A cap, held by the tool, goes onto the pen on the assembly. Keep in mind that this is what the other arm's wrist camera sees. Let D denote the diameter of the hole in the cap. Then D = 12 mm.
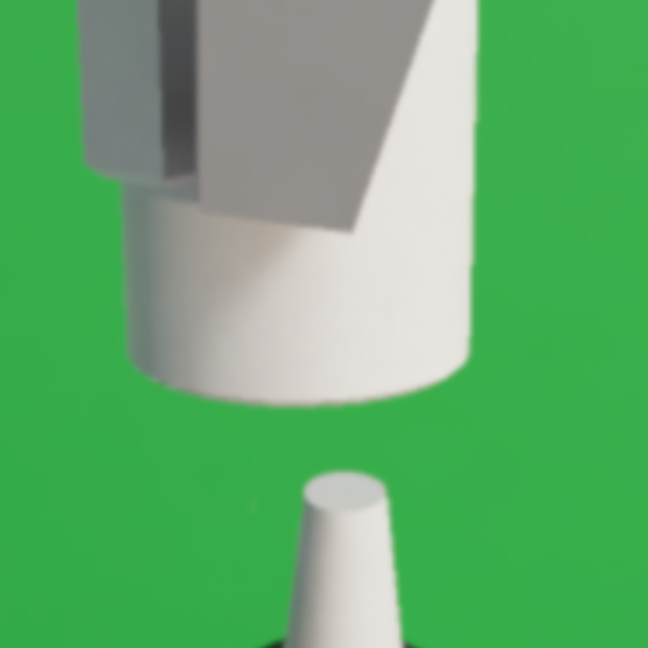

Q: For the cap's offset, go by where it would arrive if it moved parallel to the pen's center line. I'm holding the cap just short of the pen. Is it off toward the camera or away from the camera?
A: It's off away from the camera.

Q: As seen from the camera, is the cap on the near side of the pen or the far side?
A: far

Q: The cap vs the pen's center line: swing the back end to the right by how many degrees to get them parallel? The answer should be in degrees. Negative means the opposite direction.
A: 0.7

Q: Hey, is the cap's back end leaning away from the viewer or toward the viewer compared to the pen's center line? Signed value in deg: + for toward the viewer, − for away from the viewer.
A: -7.8
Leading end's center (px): (297, 353)
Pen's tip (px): (345, 492)
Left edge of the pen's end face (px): (304, 491)
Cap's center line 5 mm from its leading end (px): (297, 234)
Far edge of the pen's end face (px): (344, 472)
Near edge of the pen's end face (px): (345, 512)
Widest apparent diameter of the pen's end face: 81 px
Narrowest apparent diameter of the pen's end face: 39 px
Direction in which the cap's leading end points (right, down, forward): [0.00, 0.94, 0.34]
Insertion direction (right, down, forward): [-0.01, 0.89, 0.46]
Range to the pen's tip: 7.9 cm
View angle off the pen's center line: 61.0°
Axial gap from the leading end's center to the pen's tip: 4.5 mm
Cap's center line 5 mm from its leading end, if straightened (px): (298, 239)
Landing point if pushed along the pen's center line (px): (297, 451)
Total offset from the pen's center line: 4.0 mm
